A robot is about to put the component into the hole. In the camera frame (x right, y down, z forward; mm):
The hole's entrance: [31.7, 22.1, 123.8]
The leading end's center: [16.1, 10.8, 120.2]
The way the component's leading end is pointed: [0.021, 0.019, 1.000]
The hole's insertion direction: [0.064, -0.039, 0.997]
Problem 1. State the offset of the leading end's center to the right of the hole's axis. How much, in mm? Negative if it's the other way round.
-15
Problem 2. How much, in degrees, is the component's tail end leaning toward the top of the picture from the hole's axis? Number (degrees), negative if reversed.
3.4
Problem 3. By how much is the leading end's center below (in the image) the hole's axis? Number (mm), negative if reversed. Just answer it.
-11
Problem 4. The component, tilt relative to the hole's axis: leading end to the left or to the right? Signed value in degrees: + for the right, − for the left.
-2.5
